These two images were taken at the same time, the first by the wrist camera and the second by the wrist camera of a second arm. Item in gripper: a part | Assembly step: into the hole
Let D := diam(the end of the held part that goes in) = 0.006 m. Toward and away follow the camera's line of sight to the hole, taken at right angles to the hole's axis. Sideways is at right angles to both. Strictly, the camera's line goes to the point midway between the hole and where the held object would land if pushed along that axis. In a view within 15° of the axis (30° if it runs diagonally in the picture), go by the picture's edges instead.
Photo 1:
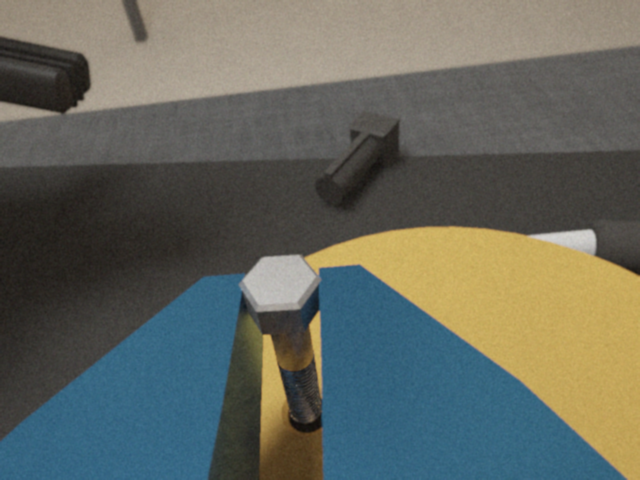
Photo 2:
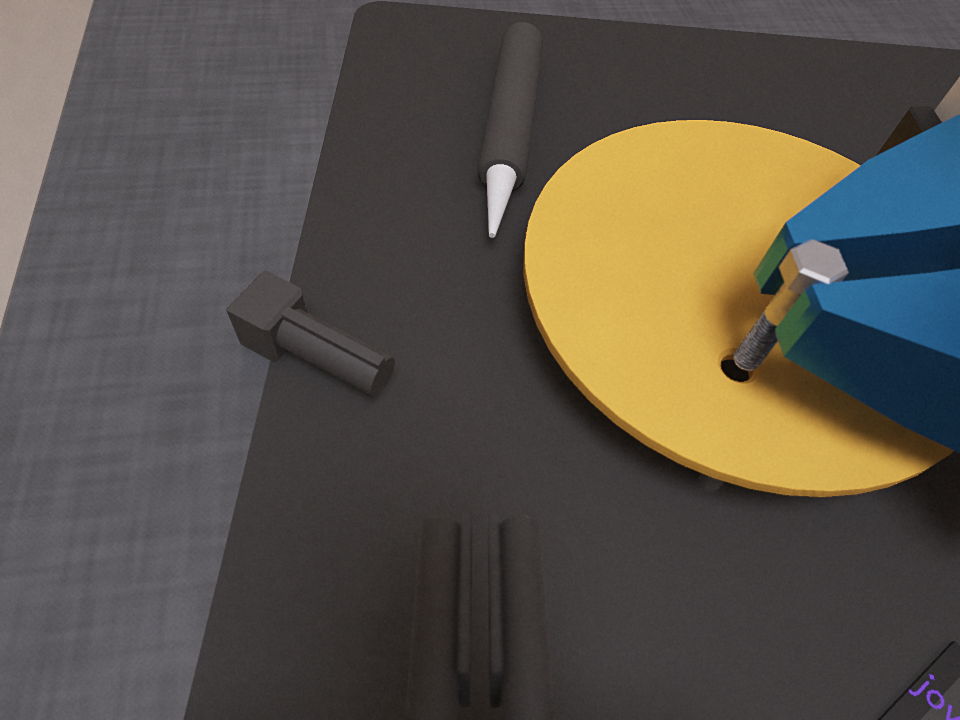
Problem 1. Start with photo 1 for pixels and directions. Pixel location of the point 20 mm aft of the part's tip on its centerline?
(292, 343)
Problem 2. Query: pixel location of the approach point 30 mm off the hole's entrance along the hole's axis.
(285, 306)
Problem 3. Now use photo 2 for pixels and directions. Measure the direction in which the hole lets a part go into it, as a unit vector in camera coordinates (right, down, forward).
[-0.07, 0.54, 0.84]
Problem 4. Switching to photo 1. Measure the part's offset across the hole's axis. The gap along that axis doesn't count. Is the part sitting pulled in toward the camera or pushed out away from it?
Pulled in toward the camera, 1 mm.
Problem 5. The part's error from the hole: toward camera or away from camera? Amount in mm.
Toward camera, 1 mm.
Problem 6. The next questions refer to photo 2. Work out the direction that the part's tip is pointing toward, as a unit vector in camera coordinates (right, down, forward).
[-0.07, 0.54, 0.84]
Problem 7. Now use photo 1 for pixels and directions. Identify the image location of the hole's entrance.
(307, 410)
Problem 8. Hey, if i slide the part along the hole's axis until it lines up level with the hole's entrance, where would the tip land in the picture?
(307, 414)
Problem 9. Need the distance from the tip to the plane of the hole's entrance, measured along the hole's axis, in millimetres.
2
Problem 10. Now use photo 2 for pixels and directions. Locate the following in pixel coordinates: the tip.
(745, 360)
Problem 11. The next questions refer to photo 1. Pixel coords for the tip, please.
(305, 408)
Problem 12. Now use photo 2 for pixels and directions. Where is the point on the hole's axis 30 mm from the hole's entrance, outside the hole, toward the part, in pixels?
(800, 282)
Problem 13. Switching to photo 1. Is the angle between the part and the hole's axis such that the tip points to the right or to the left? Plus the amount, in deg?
0.2° left
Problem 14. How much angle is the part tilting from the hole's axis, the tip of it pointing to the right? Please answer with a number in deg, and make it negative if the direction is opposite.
-0.2
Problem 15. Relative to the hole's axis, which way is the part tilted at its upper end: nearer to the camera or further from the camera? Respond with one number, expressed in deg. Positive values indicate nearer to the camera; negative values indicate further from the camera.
0.0
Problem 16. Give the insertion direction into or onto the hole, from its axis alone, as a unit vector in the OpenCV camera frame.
[0.05, 0.72, 0.69]
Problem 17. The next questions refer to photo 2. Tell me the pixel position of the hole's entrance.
(738, 365)
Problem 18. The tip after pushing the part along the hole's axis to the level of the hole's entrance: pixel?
(741, 365)
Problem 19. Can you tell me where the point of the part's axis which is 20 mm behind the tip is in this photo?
(785, 306)
